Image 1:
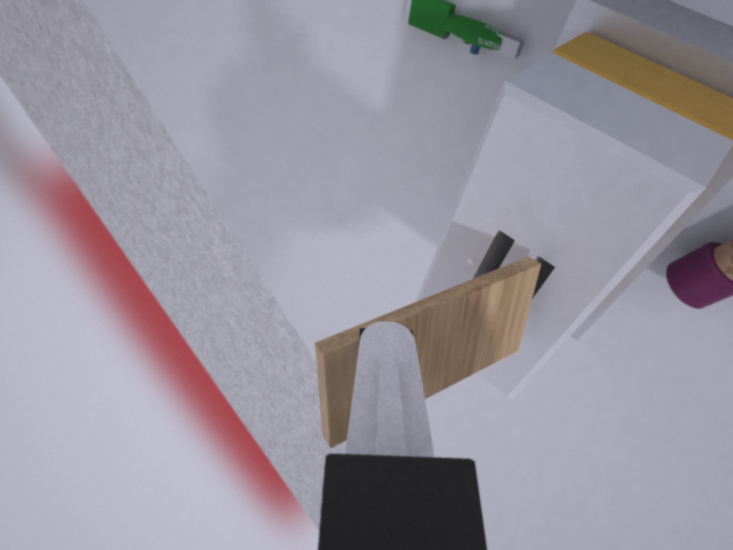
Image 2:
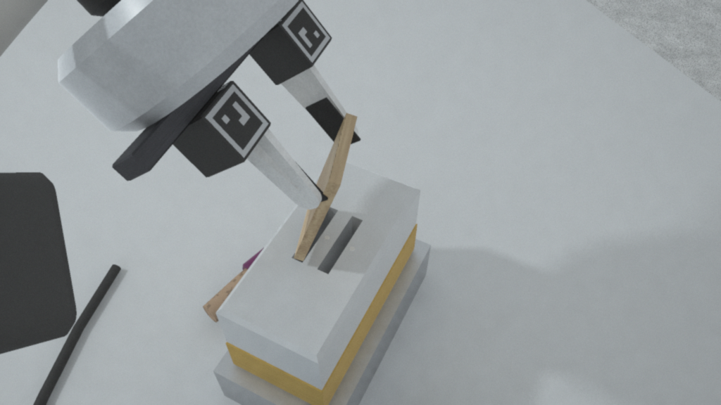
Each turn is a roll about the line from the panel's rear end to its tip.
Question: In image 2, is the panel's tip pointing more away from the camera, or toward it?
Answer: away
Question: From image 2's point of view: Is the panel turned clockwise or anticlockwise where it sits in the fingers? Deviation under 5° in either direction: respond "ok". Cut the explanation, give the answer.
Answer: anticlockwise
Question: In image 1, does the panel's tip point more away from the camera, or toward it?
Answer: away
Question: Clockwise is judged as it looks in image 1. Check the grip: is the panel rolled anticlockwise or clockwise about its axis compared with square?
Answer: anticlockwise
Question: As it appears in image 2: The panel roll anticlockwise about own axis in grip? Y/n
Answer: yes
